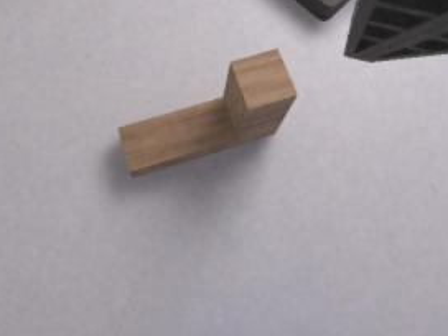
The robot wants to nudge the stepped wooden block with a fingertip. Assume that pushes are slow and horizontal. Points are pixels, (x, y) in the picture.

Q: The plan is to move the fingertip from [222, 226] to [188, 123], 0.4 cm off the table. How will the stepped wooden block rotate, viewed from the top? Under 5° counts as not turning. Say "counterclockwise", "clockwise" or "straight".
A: clockwise
